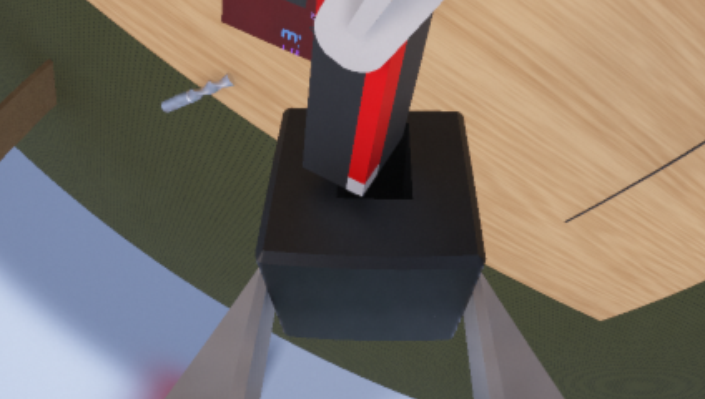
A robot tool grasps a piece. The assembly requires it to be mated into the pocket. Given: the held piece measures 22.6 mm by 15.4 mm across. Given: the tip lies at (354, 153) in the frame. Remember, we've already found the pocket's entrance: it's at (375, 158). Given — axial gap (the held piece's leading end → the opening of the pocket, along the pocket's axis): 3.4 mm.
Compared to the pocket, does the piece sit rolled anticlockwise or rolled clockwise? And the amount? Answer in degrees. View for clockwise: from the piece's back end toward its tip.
25.4° clockwise
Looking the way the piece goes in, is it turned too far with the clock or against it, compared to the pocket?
With it
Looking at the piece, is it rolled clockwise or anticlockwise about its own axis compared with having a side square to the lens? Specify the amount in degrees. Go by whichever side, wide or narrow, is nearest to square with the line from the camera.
20.4° clockwise
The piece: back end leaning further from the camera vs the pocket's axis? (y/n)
Yes
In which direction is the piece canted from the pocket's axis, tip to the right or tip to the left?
Left
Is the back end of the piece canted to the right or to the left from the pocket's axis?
Right
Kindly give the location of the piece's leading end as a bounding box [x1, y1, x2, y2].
[306, 117, 398, 194]
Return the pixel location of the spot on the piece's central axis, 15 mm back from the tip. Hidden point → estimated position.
(362, 108)
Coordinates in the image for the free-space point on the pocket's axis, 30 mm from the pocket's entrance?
(377, 64)
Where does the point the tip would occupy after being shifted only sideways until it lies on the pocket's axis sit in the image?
(375, 149)
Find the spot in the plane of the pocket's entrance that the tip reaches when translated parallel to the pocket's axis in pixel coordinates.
(354, 162)
